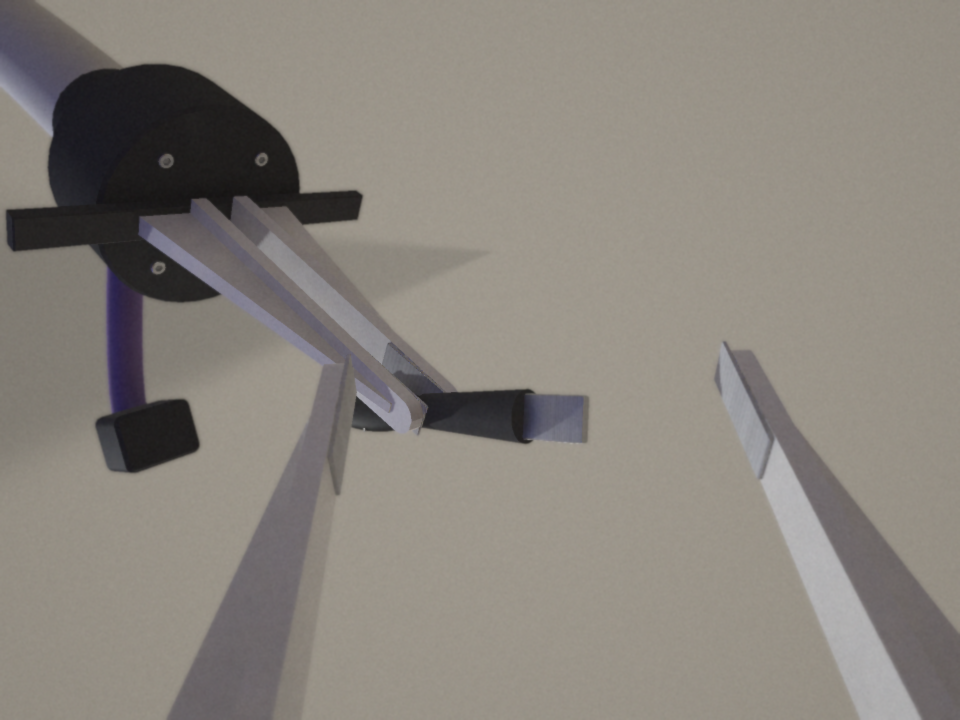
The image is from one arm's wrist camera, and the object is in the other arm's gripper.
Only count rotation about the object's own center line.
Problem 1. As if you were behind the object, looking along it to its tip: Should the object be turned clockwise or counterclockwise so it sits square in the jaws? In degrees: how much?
Clockwise, 17°
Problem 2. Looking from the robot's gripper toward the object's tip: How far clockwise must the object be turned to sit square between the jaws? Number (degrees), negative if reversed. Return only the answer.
17
